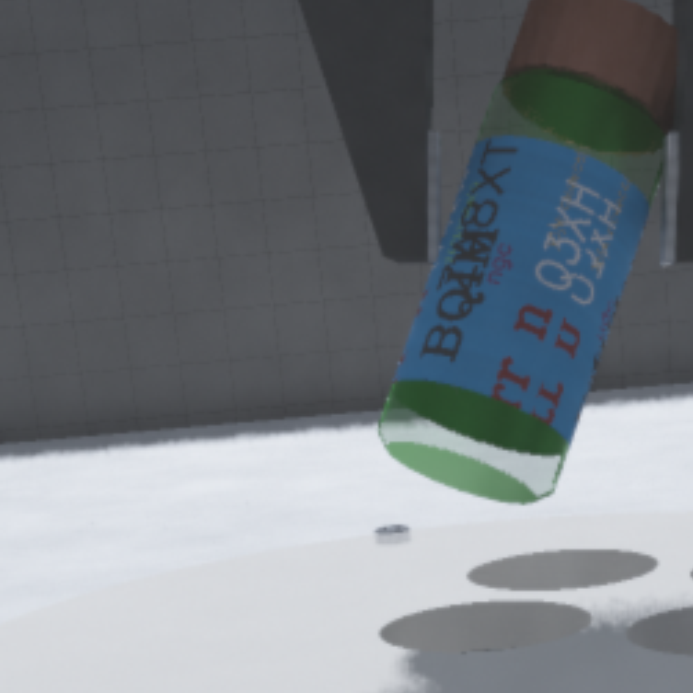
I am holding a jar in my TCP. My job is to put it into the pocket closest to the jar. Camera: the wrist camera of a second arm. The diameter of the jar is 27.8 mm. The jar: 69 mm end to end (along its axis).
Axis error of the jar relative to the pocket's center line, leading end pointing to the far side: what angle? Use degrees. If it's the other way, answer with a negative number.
-23
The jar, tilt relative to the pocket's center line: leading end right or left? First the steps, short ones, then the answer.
Leading end at [461, 473]
50 mm back along its center line: [569, 158]
If it were straight, that would be at [433, 113]
The difference has a component of 135.7 px right
At about 6.95 px/mm, that's 135.7 / 6.95 = 19.5 mm
Its back end leans asin(19.5 / 50) = 23° that way, so its leading end points left
Answer: left
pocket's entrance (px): [485, 625]
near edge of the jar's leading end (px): [472, 458]
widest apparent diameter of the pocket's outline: 214 px
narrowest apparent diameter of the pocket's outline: 50 px
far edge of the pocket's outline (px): [483, 601]
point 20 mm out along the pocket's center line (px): [475, 493]
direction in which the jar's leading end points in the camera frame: [-0.32, 0.95, -0.04]
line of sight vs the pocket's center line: 77 degrees
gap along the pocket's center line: 23.0 mm
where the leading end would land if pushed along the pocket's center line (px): [473, 625]
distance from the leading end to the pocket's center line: 1.8 mm
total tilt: 32 degrees
